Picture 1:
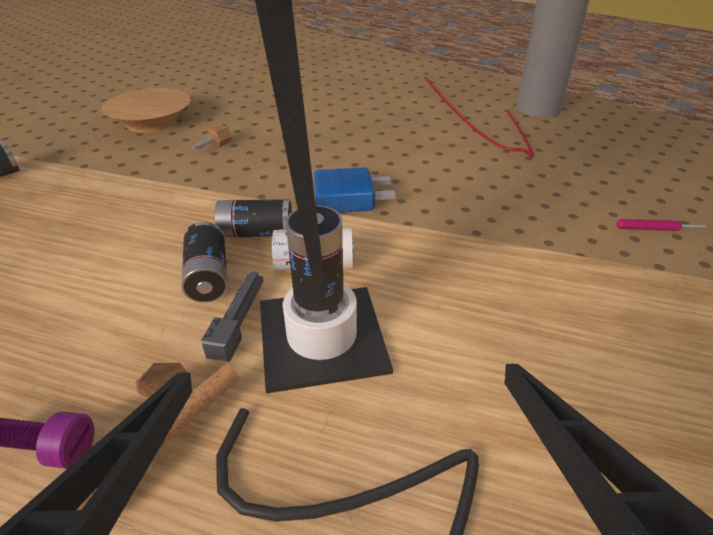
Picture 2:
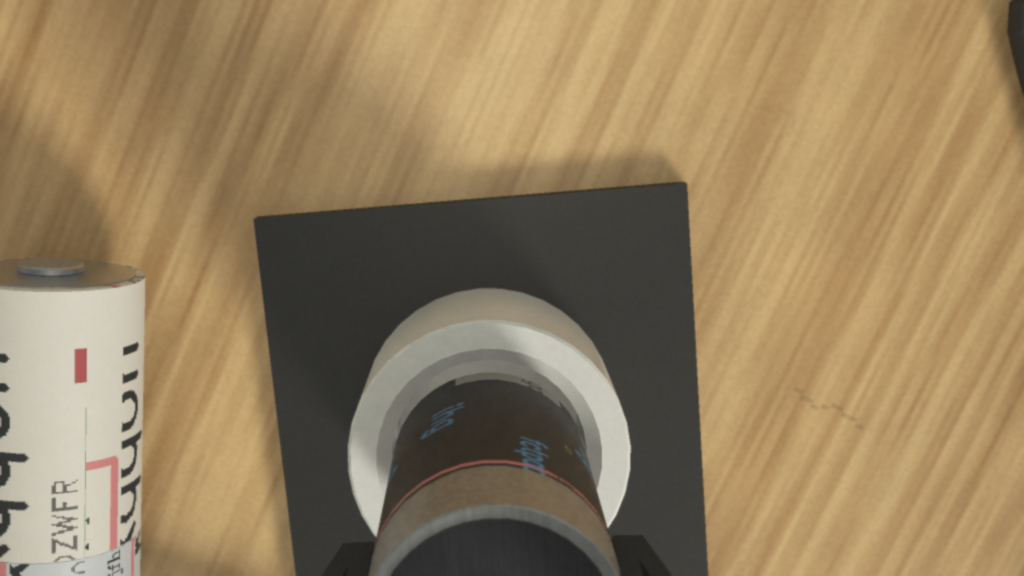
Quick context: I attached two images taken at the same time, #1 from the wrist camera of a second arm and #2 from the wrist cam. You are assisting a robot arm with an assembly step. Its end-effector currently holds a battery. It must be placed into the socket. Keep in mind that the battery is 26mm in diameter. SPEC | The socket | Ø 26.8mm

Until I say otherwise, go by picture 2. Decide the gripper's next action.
It's lined up and straight, so slide it straight in.
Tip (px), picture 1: [319, 299]
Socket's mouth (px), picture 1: [319, 301]
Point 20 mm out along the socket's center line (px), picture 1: [318, 272]
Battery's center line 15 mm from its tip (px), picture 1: [317, 277]
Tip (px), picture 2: [489, 465]
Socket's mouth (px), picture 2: [489, 459]
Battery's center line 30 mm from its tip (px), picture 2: [492, 552]
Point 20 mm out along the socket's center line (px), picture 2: [490, 511]
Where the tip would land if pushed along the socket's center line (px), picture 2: [489, 461]
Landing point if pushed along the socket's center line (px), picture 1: [319, 301]
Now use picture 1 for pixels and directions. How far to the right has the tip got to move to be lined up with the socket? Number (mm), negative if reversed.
0.3
